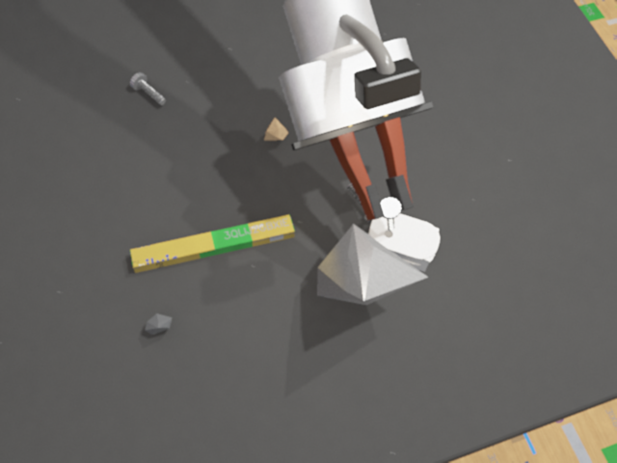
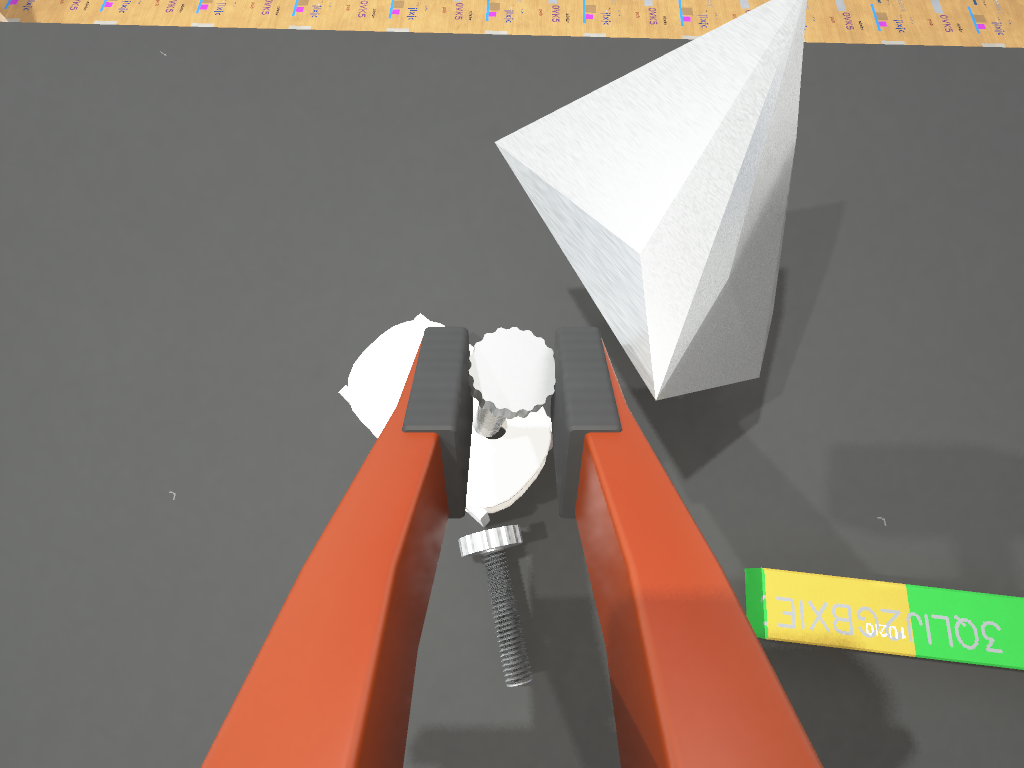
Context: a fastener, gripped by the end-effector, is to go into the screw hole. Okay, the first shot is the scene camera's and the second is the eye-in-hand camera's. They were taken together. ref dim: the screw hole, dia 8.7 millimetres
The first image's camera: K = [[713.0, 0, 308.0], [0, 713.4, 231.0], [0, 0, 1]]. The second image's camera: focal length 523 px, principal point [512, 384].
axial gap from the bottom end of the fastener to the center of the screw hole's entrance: 9.0 mm
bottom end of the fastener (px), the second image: [486, 424]

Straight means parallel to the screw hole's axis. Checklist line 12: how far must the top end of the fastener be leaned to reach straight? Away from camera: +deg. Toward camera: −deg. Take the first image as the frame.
7.1°

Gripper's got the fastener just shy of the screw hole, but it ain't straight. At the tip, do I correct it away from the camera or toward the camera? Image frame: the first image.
Toward
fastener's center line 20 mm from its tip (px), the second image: [497, 401]
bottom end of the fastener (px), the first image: [390, 227]
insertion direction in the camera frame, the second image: [0.00, 0.35, 0.94]
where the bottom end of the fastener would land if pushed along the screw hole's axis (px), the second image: [487, 432]
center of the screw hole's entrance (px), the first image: [388, 233]

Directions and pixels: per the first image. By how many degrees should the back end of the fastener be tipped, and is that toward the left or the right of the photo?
8.0°, toward the right.

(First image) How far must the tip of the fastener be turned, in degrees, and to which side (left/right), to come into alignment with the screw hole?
8.0 degrees, left
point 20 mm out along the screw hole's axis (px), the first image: [392, 223]
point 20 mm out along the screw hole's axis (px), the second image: [490, 404]
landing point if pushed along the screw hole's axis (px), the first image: [389, 231]
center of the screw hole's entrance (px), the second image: [493, 425]

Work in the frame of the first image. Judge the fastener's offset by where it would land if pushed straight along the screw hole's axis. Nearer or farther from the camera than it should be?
farther

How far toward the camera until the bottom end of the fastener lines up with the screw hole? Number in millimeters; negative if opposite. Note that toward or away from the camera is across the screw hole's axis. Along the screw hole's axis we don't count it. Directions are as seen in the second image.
-1.9

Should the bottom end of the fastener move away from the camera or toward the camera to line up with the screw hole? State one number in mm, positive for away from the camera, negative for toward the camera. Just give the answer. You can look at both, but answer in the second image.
1.9

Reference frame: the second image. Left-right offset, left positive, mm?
2.0 mm

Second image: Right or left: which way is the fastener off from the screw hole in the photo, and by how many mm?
Left, 2.0 mm
